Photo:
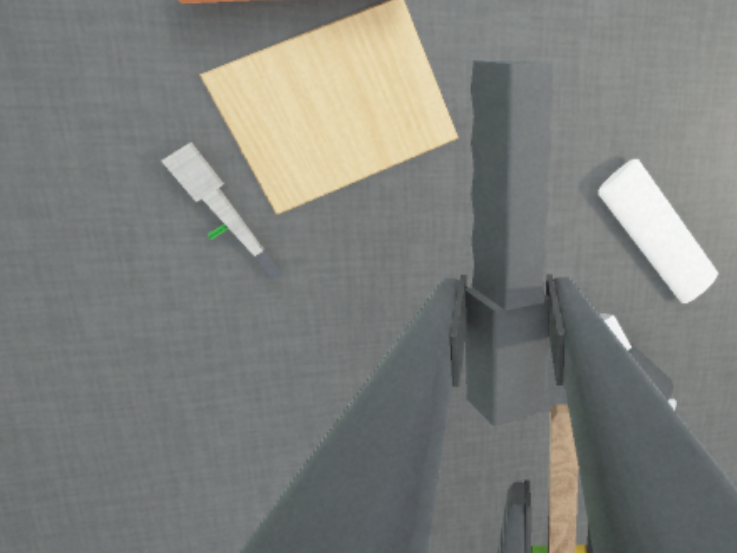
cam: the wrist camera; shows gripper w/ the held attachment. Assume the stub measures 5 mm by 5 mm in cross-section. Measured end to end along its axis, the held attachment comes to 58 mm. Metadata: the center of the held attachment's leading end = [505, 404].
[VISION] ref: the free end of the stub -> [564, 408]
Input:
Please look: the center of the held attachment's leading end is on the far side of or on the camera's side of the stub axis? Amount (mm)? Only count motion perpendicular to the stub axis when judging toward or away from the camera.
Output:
far side, 0.1 mm

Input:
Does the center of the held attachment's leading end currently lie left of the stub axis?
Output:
yes

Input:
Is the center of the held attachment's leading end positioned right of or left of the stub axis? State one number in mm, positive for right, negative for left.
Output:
-10.8

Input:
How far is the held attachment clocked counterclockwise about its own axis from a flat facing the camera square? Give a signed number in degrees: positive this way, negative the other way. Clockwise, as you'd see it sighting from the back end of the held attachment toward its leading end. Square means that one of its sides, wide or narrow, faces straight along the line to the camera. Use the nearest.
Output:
+31

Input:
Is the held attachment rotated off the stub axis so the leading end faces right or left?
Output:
left

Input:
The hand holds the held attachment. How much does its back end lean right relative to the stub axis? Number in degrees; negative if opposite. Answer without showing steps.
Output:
+2

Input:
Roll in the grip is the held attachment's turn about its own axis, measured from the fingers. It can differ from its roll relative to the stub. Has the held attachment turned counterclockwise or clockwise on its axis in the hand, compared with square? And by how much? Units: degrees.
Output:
counterclockwise, 30 degrees

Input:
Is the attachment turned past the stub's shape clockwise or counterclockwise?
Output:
counterclockwise

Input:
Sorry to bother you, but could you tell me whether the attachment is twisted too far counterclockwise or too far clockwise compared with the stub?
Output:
Counterclockwise
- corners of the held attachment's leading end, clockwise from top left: [464, 398], [515, 384], [547, 411], [493, 428]
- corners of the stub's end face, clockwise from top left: [556, 404], [571, 404], [573, 412], [557, 412]
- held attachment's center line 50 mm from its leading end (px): [510, 119]
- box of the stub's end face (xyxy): [556, 404, 573, 412]
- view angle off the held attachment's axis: 58 degrees
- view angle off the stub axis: 58 degrees
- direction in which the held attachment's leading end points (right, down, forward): [-0.02, 0.92, 0.39]
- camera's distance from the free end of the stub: 11.5 cm

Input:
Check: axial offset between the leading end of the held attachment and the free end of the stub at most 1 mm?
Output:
yes
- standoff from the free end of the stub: 0.6 mm
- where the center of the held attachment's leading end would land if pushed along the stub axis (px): [505, 407]
